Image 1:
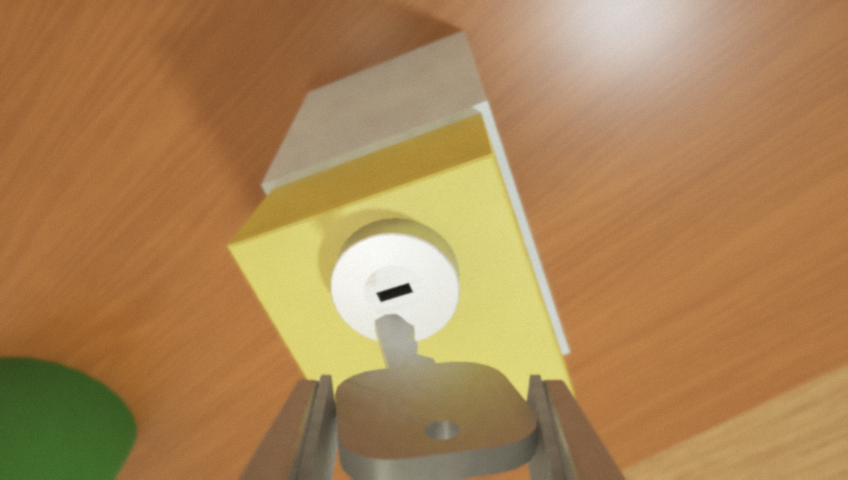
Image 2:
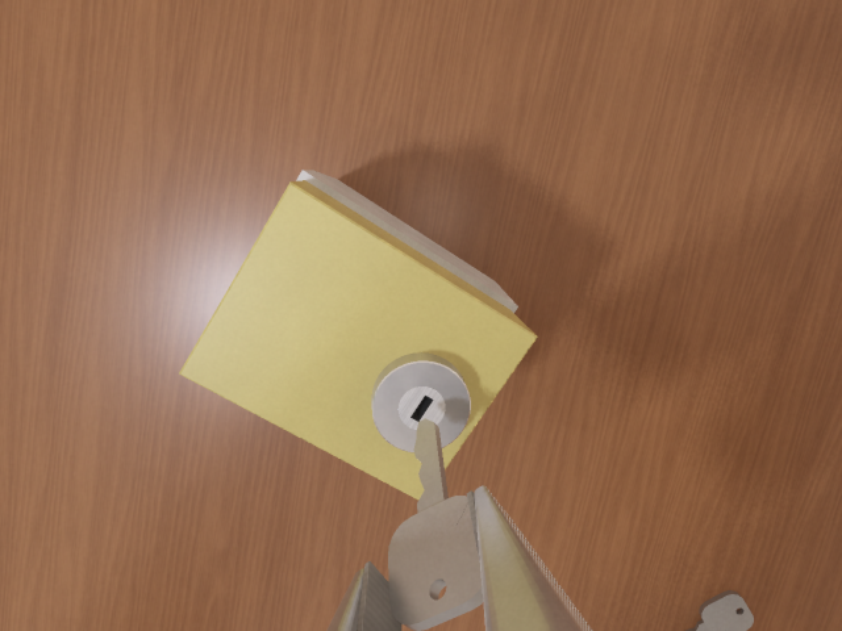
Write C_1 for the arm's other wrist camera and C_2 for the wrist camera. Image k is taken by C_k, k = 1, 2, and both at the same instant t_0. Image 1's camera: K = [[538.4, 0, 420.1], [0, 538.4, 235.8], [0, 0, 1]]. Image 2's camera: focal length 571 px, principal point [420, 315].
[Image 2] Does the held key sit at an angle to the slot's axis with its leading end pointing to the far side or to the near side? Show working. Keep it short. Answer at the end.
Leading end at [424, 422]
50 mm back along its center line: [444, 613]
If it were straight, that would be at [450, 541]
The difference has a component of 81.7 px to the far side
At about 4.64 px/mm, that's 81.7 / 4.64 = 17.6 mm
Its back end leans asin(17.6 / 50) = 21° that way, so its leading end points to the near side
Answer: Near side
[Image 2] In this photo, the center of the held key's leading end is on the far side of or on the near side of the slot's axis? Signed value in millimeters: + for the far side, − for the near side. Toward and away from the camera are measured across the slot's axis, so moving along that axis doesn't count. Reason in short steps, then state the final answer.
Image 2: leading end at [424, 422], slot at [421, 408]
Image 1: leading end at [391, 319], slot at [394, 292]
Let g be the gap along the axis, d the offset away from image 2's camera, and s the offset to the right in image 2
s ≈ -0.2 mm
In image 2 it looks 3.6 mm out along the axis: 0.4 g + 0.92 d = 3.6
In image 1 it looks 5.3 mm out along the axis: 0.54 g - 0.81 d - 0.23 s = 5.3
Solving: g = 9.4 mm, d = -0.2 mm
Answer: -0.2
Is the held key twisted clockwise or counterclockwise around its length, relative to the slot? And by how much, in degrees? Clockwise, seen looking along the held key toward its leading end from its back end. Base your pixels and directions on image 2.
Clockwise, 20°
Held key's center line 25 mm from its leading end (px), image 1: [412, 369]
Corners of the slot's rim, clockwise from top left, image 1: [375, 292], [409, 281], [414, 292], [380, 302]
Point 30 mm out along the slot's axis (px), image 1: [379, 391]
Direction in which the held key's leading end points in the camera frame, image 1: [-0.18, -0.16, 0.97]
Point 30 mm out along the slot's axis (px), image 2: [433, 461]
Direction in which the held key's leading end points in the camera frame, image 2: [-0.07, -0.57, 0.82]
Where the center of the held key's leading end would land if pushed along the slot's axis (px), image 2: [421, 408]
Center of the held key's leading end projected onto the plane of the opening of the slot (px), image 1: [395, 293]
